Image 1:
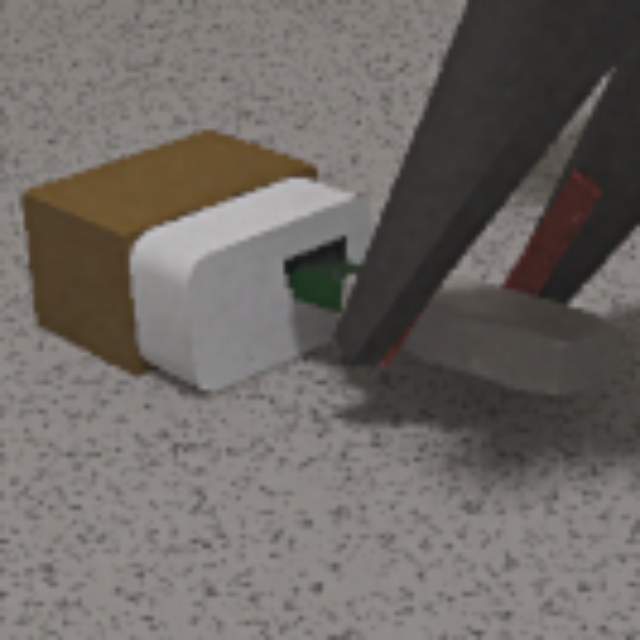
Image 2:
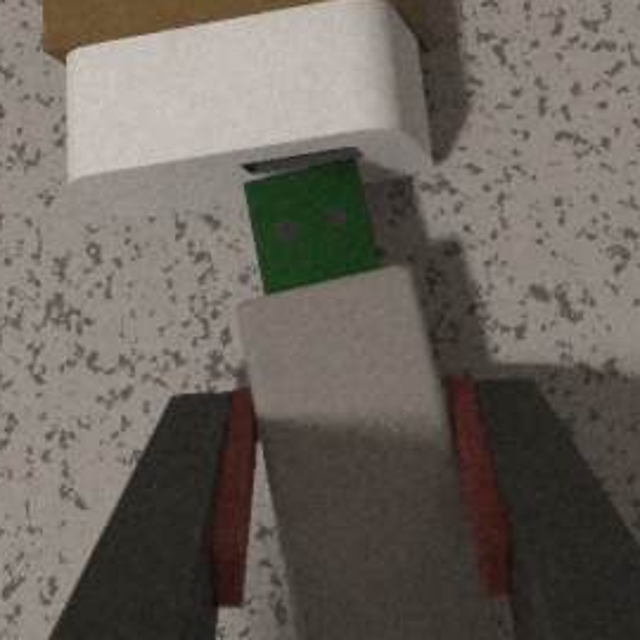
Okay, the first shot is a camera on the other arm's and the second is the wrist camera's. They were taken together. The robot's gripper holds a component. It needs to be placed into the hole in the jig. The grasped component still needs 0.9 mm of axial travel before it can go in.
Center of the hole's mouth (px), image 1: (316, 262)
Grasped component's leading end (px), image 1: (316, 278)
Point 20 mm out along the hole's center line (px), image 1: (408, 298)
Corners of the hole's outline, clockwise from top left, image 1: (284, 259), (346, 234), (348, 264), (286, 290)
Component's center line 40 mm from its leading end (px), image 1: (534, 343)
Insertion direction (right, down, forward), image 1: [-0.66, -0.20, 0.72]
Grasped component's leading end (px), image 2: (300, 175)
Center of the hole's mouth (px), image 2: (302, 160)
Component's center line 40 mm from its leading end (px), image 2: (390, 597)
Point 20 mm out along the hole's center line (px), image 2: (320, 364)
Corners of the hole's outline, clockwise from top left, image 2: (238, 164), (354, 145), (366, 156), (252, 175)
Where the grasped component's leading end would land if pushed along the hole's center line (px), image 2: (299, 166)
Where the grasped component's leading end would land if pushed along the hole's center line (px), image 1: (312, 277)
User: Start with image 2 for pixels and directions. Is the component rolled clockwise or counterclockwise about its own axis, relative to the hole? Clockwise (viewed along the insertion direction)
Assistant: Clockwise
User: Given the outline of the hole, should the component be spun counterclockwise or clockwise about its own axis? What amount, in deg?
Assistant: Counterclockwise, 14 degrees
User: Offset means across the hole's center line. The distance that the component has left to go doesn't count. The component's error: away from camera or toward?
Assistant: Away from the camera.
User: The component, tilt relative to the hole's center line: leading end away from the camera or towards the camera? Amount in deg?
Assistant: Away, 2 degrees
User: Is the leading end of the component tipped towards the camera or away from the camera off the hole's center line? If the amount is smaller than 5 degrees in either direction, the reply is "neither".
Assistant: neither
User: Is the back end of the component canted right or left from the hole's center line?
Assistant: Right
